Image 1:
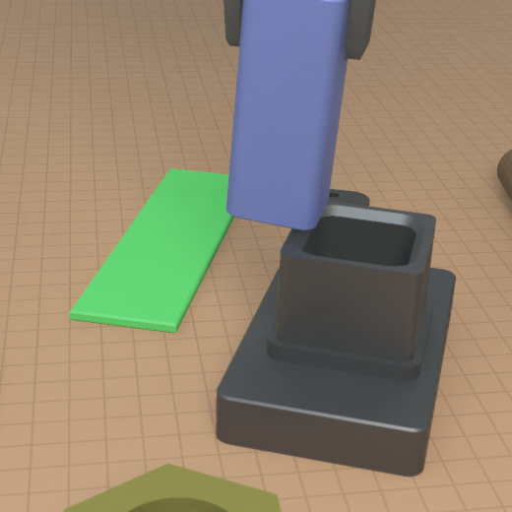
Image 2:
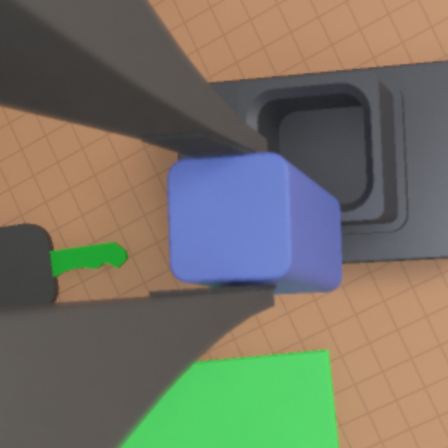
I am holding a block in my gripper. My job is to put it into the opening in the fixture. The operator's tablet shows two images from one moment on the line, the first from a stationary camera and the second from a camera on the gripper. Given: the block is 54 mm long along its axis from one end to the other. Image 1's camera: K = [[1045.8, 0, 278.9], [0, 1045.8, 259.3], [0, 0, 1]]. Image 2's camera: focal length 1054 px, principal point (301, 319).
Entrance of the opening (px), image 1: (361, 233)
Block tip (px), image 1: (278, 204)
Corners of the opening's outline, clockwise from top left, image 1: (320, 206), (419, 219), (407, 264), (299, 249)
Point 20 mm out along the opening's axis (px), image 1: (368, 154)
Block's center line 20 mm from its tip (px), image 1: (286, 128)
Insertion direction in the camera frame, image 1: [-0.04, 0.89, 0.46]
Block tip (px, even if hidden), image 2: (293, 245)
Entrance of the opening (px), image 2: (309, 150)
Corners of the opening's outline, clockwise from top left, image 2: (253, 99), (361, 90), (365, 201), (259, 208)
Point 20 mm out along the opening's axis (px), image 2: (287, 139)
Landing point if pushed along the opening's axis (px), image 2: (296, 245)
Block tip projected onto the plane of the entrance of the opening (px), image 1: (277, 214)
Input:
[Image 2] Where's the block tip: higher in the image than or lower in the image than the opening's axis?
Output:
Lower
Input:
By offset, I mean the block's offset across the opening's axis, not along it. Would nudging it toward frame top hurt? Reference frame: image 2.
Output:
No
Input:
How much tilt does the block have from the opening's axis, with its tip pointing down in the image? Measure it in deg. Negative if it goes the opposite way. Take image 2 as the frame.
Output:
4
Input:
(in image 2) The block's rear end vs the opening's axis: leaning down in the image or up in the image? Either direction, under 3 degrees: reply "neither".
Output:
Up
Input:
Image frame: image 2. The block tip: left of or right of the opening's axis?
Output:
Left
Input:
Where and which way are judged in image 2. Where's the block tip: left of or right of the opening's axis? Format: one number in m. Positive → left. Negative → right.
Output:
0.0031
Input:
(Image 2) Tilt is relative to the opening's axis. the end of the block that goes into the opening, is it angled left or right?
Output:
left
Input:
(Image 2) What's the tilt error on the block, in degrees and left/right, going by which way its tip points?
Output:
2° left
